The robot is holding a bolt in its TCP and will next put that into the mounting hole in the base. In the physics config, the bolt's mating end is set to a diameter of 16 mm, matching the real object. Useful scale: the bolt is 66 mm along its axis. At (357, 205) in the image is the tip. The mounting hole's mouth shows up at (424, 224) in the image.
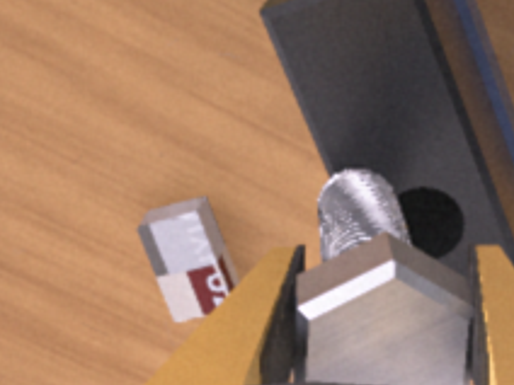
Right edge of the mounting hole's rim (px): (464, 229)
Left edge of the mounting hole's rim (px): (383, 218)
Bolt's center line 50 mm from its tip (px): (377, 313)
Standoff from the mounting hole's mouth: 7.4 mm
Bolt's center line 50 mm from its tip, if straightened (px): (326, 345)
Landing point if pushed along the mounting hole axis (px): (360, 189)
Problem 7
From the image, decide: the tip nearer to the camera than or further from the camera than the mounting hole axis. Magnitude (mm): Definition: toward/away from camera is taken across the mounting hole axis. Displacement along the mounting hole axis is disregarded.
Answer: Nearer, 5.7 mm
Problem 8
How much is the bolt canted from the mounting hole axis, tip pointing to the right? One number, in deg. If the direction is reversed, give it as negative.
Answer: -8
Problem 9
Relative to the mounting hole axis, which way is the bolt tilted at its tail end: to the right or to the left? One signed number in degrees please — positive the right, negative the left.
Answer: +8
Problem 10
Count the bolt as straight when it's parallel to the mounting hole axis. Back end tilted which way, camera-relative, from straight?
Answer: Toward the camera.
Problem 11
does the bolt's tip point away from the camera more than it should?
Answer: yes
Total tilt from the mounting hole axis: 11 deg
